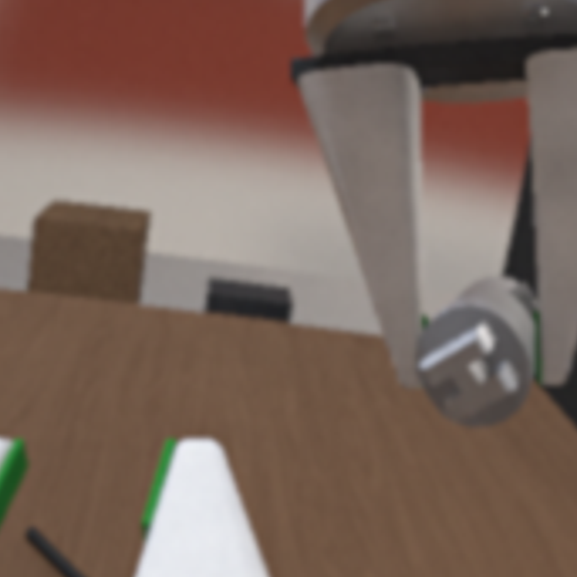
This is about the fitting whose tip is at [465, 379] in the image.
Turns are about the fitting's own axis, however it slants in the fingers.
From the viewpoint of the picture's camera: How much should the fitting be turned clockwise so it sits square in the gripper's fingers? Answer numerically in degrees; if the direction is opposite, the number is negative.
28
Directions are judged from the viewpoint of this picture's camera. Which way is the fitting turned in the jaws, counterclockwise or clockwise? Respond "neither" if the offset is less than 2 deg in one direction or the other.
counterclockwise
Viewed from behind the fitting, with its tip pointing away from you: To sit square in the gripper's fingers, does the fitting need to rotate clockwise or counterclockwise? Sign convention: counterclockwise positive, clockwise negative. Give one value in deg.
28
